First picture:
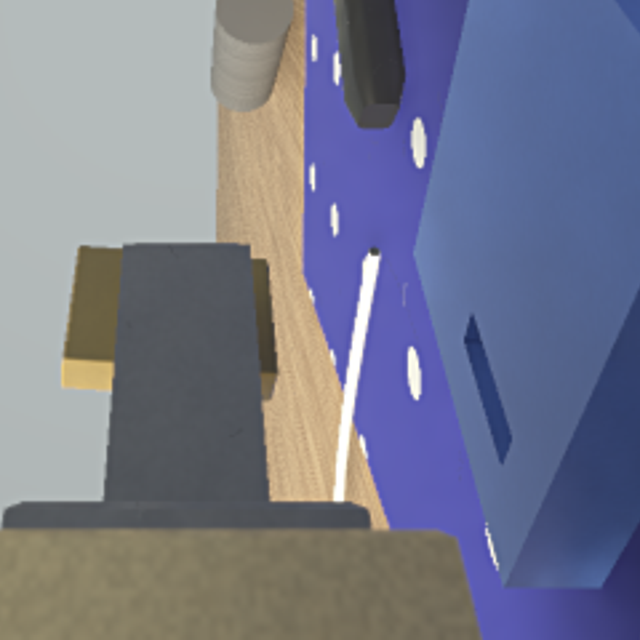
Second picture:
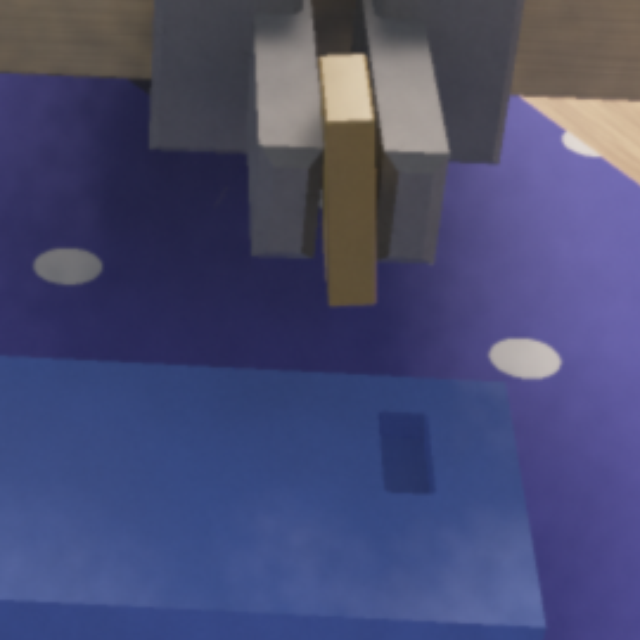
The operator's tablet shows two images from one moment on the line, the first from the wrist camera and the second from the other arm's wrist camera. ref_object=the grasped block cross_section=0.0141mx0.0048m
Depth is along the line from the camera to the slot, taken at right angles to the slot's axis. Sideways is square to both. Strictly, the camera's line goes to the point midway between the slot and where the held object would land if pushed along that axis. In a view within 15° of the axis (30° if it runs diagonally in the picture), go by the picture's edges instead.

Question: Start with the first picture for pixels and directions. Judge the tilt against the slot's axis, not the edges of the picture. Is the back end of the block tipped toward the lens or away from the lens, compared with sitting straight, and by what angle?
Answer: Toward the lens, 5°

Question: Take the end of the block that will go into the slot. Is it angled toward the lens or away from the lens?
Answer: Away from the lens

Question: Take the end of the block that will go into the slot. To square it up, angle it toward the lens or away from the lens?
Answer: Toward the lens

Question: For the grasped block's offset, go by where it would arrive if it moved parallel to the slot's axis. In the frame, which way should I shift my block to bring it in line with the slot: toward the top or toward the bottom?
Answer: bottom

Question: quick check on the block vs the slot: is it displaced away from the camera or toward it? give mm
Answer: toward the camera, 6.6 mm

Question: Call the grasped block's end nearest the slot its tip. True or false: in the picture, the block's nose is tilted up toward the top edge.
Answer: False
